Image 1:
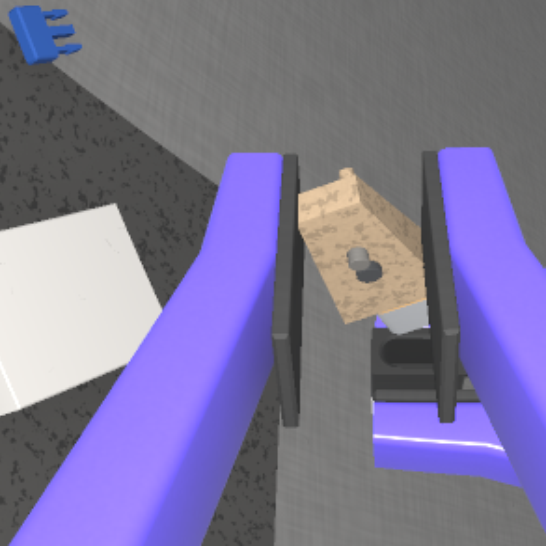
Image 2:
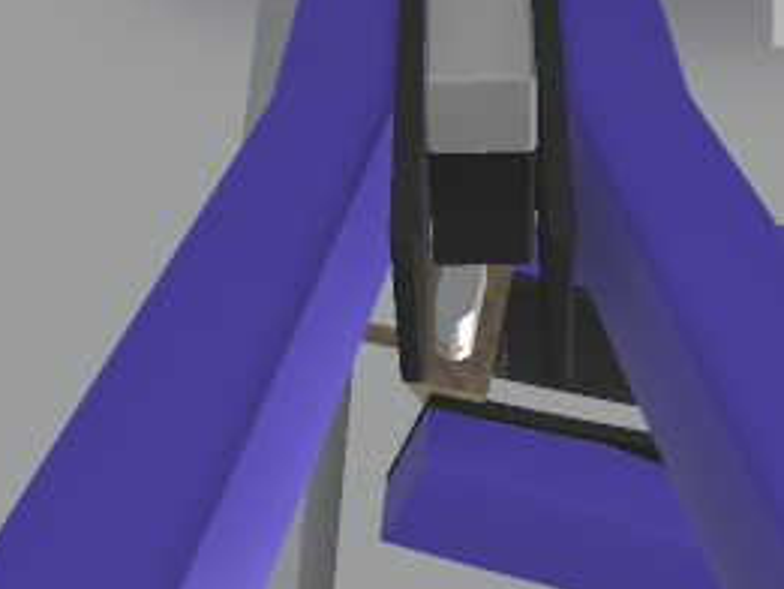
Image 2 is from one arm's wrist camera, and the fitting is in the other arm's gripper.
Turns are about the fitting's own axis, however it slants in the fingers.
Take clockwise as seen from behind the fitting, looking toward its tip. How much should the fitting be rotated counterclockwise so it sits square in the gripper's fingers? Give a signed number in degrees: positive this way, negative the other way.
-7
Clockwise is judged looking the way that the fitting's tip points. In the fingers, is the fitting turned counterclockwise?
yes
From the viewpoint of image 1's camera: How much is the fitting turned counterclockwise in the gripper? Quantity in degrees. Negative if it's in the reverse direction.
7
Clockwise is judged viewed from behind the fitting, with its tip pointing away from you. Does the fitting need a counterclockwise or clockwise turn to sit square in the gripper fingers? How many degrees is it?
clockwise, 7°
